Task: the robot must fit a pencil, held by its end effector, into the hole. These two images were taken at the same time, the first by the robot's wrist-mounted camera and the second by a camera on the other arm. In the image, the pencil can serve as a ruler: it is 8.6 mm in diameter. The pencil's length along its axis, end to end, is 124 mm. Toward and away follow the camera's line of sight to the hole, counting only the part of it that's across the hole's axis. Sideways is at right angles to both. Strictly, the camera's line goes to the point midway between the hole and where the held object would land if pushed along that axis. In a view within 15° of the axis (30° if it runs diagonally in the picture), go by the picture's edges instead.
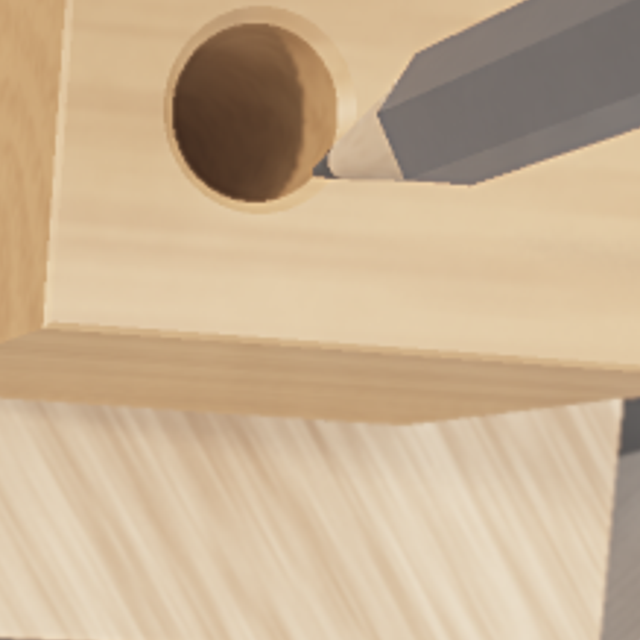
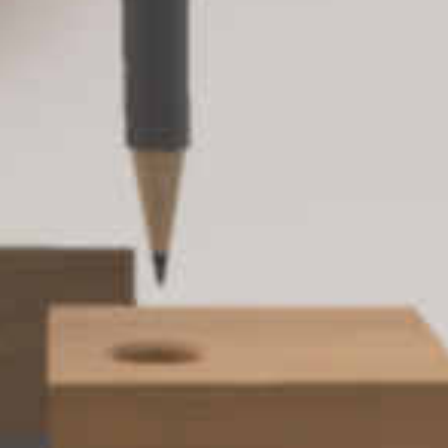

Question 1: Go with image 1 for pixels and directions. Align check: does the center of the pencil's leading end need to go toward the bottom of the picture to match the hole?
no
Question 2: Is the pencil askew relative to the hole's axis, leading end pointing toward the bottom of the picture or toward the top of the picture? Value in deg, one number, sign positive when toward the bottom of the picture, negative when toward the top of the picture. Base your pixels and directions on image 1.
0
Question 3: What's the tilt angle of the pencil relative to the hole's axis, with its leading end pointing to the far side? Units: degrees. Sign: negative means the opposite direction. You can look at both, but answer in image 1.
0
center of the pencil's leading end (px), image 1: (318, 171)
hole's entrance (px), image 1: (260, 110)
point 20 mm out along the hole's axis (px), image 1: (382, 48)
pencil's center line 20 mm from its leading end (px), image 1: (458, 113)
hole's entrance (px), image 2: (157, 352)
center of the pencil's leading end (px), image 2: (160, 285)
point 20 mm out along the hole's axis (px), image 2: (154, 207)
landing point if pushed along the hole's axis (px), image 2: (162, 362)
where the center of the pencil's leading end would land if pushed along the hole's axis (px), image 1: (257, 196)
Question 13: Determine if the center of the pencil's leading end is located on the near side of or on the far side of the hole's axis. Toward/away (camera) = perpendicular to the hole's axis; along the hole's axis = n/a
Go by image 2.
near side
